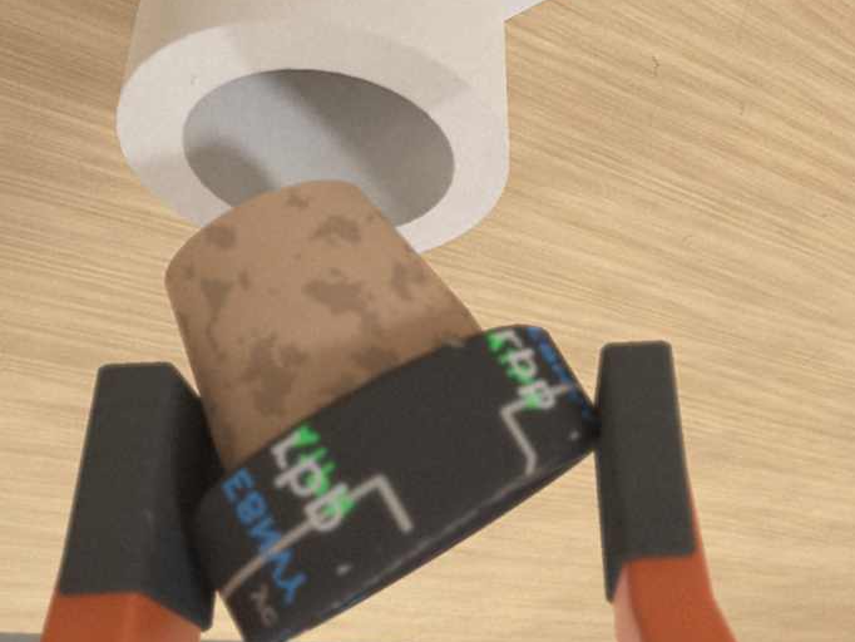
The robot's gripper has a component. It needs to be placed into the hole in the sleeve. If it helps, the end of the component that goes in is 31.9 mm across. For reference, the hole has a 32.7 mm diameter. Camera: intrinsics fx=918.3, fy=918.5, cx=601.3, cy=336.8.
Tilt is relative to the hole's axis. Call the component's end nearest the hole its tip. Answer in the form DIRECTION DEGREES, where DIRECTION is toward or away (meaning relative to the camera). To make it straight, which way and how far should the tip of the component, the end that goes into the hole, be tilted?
away 5
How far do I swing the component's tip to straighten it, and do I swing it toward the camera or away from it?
5°, away from the camera
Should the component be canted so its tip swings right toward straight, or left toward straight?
Right
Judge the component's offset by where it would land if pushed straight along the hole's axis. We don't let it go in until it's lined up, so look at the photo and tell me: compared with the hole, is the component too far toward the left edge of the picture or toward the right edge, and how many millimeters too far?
Toward the left edge, 5.2 mm
